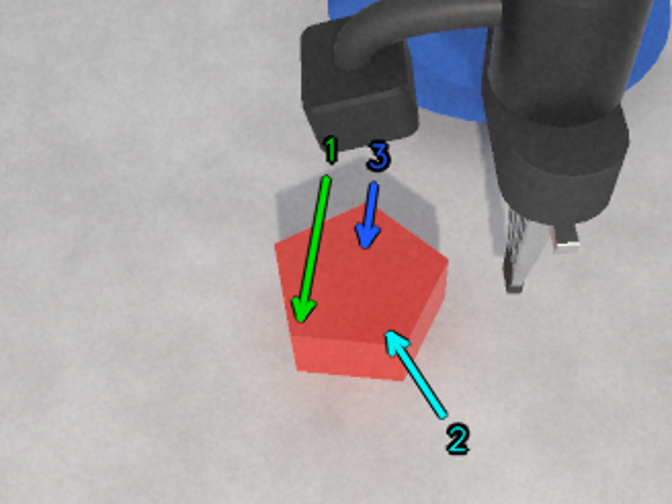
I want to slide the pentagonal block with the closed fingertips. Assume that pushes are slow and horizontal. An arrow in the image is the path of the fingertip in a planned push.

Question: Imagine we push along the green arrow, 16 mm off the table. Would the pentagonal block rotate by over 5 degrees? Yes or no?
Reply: Yes
